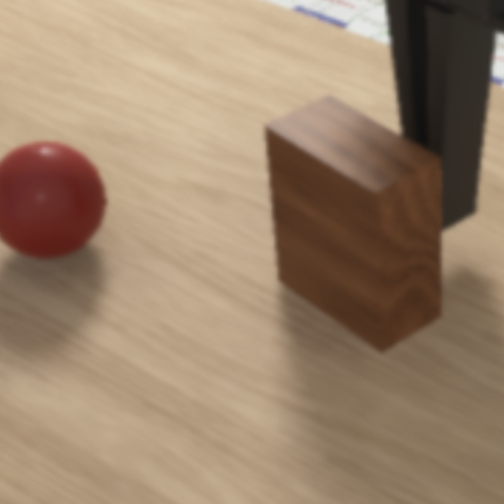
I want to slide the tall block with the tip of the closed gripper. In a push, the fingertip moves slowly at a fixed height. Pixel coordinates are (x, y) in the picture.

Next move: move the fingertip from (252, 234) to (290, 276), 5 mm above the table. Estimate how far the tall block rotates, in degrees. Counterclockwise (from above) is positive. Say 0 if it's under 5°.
7
